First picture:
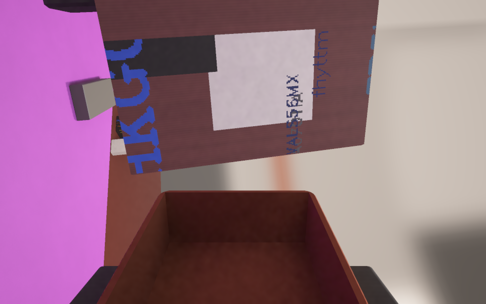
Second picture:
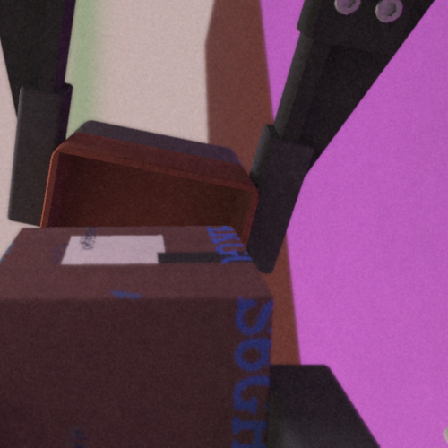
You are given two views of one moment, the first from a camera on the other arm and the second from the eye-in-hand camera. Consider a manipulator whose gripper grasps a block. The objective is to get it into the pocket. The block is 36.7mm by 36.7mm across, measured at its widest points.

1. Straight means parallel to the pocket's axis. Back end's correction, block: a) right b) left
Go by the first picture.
a
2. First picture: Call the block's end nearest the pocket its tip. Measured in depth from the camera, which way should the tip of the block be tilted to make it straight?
Toward the camera
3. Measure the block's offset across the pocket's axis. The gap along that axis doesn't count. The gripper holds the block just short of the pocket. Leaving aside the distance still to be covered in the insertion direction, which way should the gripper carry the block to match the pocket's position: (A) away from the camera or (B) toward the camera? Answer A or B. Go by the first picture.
B
